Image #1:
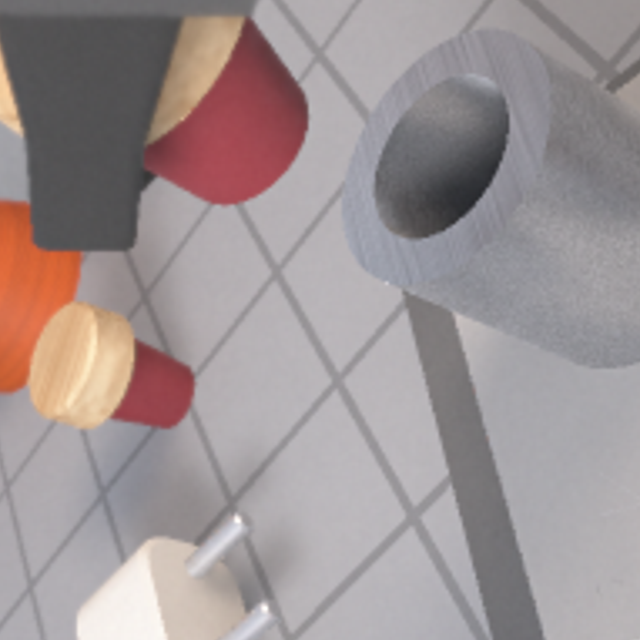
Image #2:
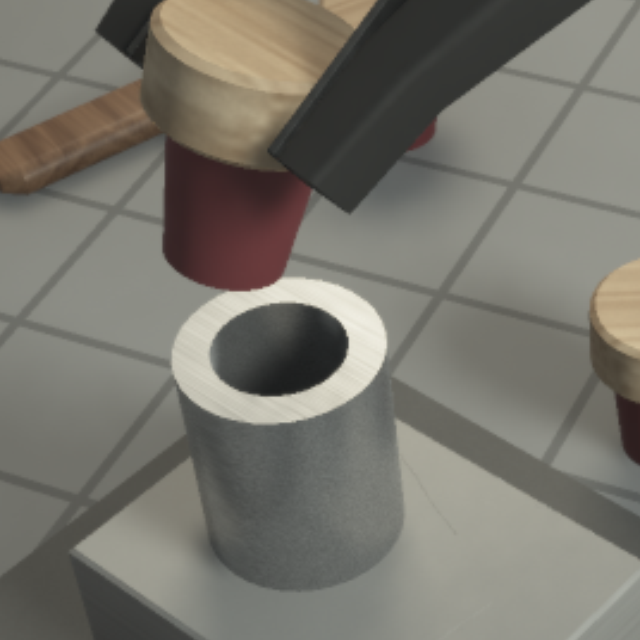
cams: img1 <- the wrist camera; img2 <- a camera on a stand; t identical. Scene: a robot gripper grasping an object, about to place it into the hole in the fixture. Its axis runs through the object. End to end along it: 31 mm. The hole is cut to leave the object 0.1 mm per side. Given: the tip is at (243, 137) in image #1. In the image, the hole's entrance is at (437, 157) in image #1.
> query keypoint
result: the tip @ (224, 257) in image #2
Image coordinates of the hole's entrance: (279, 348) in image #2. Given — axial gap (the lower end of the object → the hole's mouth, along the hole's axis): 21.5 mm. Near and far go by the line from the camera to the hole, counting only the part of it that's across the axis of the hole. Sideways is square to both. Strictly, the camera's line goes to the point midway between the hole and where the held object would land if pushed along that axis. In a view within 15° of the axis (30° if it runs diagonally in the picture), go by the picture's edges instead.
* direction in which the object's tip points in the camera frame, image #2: [-0.24, 0.77, 0.59]
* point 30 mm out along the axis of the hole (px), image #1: (223, 46)

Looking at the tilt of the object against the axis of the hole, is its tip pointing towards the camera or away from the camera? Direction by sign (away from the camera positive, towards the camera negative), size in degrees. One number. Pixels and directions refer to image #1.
+14.7

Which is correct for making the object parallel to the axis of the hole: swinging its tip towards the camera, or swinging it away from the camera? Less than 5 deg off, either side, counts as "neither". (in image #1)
towards
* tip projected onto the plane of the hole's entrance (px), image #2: (246, 383)

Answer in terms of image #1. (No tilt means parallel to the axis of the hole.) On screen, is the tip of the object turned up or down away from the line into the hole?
down
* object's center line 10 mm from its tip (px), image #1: (189, 90)
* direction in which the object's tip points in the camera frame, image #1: [0.62, 0.30, 0.72]
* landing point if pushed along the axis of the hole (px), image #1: (390, 207)

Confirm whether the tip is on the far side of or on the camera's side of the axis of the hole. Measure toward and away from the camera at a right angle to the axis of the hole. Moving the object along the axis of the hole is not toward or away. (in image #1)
far side

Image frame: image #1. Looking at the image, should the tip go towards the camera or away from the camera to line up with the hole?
towards
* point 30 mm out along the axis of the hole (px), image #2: (250, 168)

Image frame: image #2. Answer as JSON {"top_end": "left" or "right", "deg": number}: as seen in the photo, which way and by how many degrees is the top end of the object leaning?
{"top_end": "right", "deg": 17.2}

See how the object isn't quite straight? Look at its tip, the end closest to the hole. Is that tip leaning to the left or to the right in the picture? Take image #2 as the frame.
Left

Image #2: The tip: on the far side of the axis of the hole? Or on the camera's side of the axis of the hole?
camera's side

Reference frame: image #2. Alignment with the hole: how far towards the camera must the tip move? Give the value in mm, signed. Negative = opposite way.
-5.8

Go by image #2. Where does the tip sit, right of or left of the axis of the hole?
left

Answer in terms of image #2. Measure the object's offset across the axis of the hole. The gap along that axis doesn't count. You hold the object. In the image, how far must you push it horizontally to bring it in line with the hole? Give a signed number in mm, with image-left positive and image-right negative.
-5.0 mm
